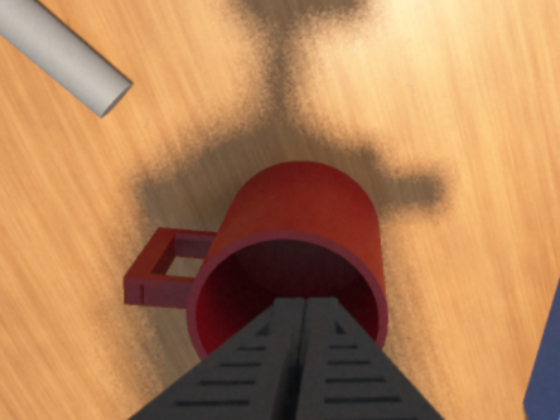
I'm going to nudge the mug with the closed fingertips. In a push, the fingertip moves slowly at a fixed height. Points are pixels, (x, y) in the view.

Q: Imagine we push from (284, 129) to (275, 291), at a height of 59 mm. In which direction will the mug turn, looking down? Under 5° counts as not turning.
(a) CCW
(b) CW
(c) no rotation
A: c
